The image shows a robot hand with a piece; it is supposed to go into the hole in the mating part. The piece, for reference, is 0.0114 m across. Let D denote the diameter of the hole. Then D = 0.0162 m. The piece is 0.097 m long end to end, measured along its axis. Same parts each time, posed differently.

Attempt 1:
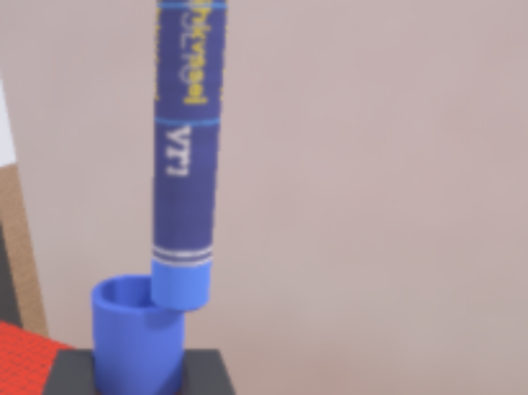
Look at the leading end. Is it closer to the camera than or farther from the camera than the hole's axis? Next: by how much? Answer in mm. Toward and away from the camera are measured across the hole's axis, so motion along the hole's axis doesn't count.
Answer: closer, 6.7 mm

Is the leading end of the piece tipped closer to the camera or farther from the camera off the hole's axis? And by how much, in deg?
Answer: 0°

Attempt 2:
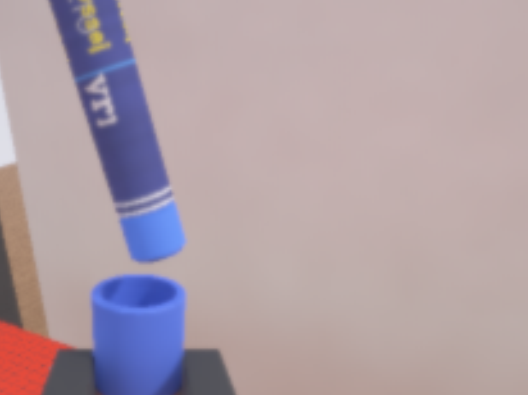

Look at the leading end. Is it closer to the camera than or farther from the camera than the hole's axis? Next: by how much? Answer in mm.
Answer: closer, 2.4 mm

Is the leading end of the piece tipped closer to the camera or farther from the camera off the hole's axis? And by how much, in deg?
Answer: closer, 4°

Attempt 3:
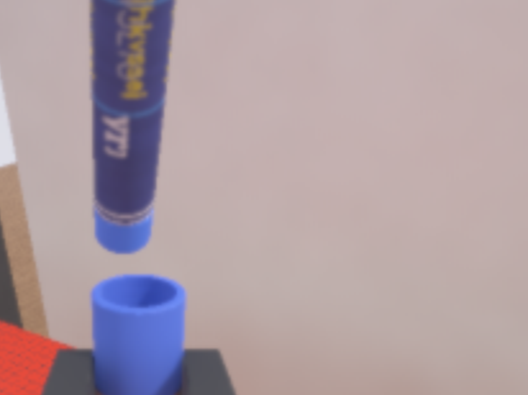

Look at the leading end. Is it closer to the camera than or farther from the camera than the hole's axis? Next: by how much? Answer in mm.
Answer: farther, 1.4 mm

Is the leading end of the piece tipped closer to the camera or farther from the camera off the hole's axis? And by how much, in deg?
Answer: farther, 33°

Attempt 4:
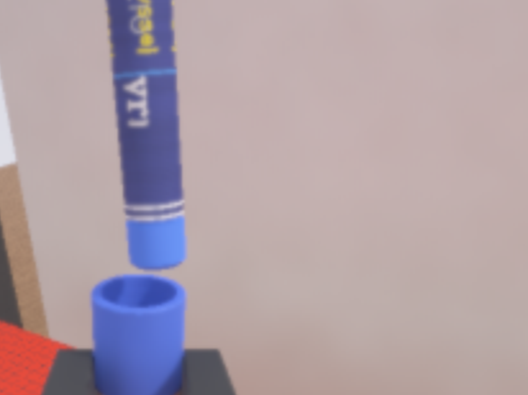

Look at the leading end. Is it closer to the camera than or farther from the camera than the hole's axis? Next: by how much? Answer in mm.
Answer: closer, 2.8 mm

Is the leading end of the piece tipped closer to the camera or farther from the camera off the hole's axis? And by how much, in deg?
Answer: closer, 6°

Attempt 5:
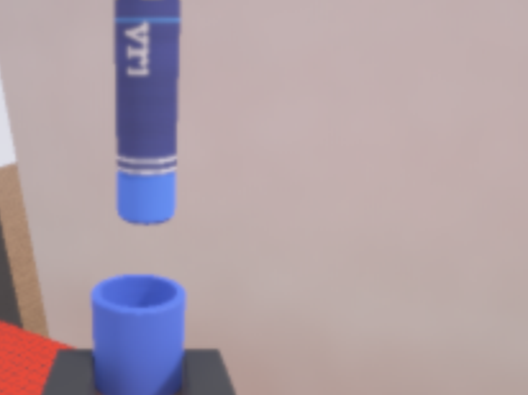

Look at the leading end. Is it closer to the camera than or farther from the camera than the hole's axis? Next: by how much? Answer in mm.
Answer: farther, 0.7 mm

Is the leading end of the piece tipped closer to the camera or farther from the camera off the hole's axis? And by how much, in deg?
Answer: 0°
